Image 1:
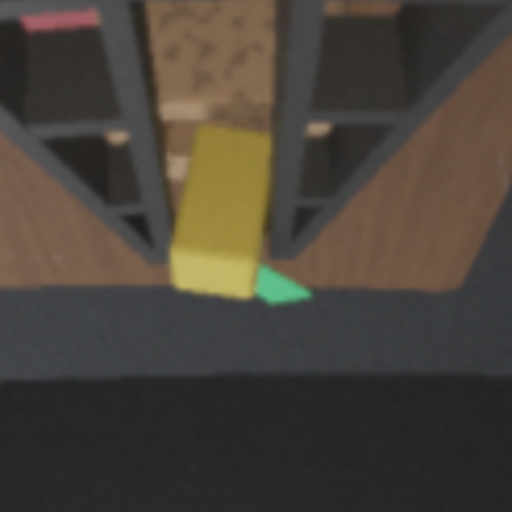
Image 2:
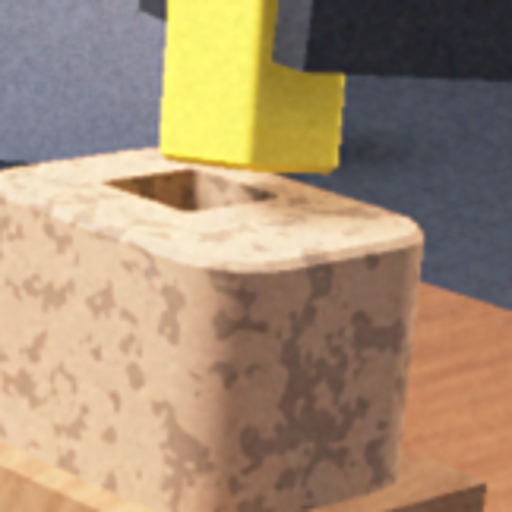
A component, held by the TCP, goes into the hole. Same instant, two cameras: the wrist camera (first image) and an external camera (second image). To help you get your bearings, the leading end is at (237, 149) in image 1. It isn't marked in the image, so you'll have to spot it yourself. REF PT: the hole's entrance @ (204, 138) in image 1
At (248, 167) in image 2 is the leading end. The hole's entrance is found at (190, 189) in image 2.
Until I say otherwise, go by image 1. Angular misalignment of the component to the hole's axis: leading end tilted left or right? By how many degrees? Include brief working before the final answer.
Leading end at (237, 149)
20 mm back along its center line: (220, 238)
If it were straight, that would be at (234, 246)
The difference has a component of 15.1 px left
At about 5.63 px/mm, that's 15.1 / 5.63 = 2.7 mm
Its tail end leans asin(2.7 / 20) = 8° that way, so its leading end points right
Answer: 8° right
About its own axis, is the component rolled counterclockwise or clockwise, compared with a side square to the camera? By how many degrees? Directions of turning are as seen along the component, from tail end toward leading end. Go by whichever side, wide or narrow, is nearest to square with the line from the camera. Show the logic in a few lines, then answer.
Across its leading end, its midline runs from (202, 145) to (272, 154)
Square to the camera, that would run from (202, 143) to (272, 156)
So it's rolled about 6° counterclockwise
Answer: 6° counterclockwise
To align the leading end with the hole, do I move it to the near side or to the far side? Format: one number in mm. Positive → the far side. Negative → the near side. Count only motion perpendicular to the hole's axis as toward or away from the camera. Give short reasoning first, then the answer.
Image 1: leading end at (237, 149), hole at (204, 138)
Image 2: leading end at (248, 167), hole at (190, 189)
Let g be the gap along the axis, d the offset away from image 1's camera, and s the offset to the right in image 1
s ≈ 6.2 mm
In image 1 it looks 1.8 mm out along the axis: 0.88 g + 0.47 d - 0.01 s = 1.8
In image 2 it looks 6.3 mm across the axis (right is positive): -0.74 d + 0.67 s = 6.3
Solving: g = 3.7 mm, d = -2.9 mm
Answer: 2.9
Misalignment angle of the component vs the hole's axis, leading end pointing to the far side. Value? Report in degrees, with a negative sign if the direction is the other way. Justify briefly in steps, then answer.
If it were straight, the component would be seen about 62° from end-on
It's seen about 56° from end-on
Its tail end leans 62 - 56 = 6° to the near side, so its leading end points to the far side
Answer: 6
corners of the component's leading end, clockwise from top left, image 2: (165, 161), (248, 163), (330, 173), (248, 171)
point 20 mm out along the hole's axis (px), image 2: (202, 11)
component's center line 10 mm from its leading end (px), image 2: (254, 76)
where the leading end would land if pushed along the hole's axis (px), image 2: (245, 199)
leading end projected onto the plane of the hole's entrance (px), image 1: (237, 132)
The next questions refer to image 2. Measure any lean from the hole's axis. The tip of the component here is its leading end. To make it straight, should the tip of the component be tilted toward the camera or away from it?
The tip should be tilted 11° away from the camera.
